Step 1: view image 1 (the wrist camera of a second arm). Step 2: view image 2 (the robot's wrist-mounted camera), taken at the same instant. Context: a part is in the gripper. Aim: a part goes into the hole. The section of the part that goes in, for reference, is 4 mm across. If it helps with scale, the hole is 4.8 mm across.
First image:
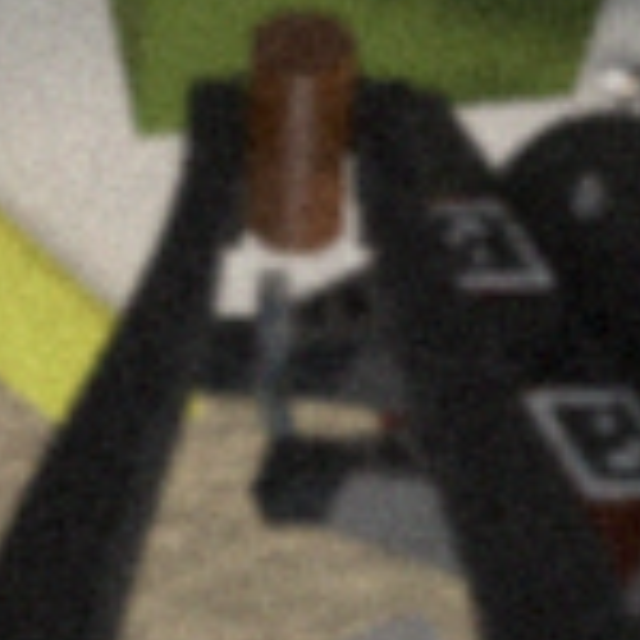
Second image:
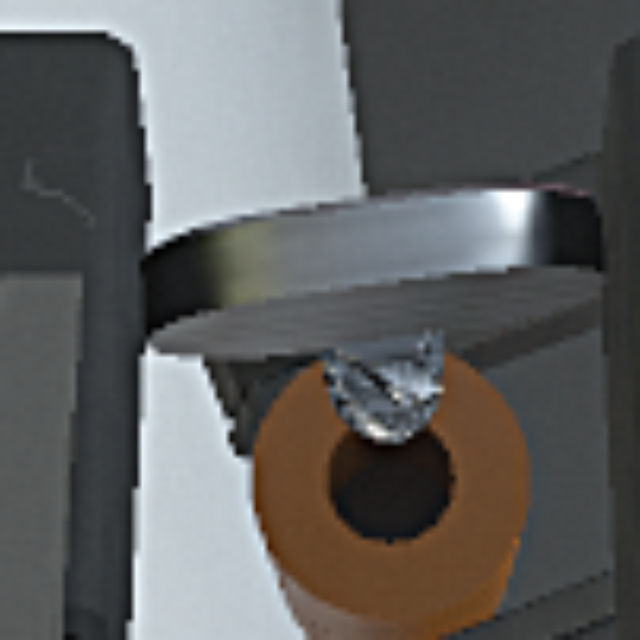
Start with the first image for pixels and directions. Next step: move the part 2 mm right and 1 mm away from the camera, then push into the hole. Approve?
Yes. It's already straight, so go ahead.
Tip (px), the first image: (274, 280)
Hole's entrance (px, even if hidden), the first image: (295, 221)
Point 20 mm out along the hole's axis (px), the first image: (289, 352)
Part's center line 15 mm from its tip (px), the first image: (273, 373)
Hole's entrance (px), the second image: (390, 479)
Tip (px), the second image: (385, 385)
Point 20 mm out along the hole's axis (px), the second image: (386, 381)
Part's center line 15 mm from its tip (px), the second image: (376, 307)
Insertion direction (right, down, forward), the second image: [0.01, 0.23, 0.97]
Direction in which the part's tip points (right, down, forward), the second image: [0.02, 0.20, 0.98]
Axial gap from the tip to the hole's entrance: 8 mm
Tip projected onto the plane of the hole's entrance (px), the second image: (387, 424)
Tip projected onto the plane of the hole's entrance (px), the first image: (276, 225)
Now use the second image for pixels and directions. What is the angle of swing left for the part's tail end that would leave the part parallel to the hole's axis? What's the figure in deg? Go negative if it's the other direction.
-1
